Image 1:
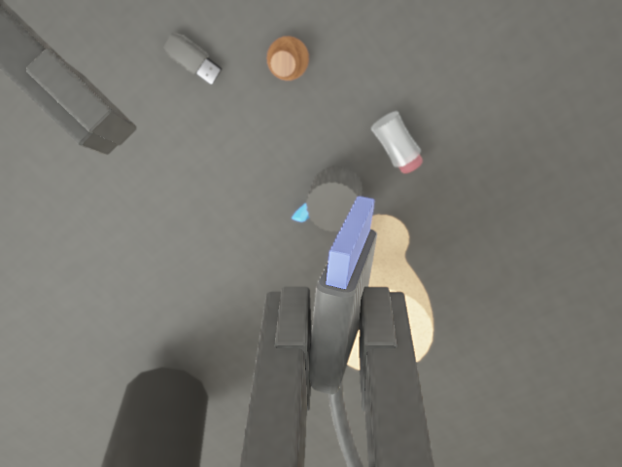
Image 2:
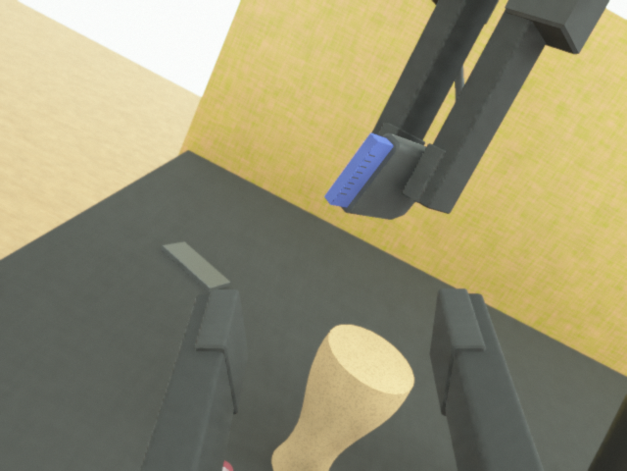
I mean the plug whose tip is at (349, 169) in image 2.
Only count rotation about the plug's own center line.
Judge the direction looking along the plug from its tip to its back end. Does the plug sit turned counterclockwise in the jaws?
No
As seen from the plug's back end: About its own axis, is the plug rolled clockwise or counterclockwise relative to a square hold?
Counterclockwise
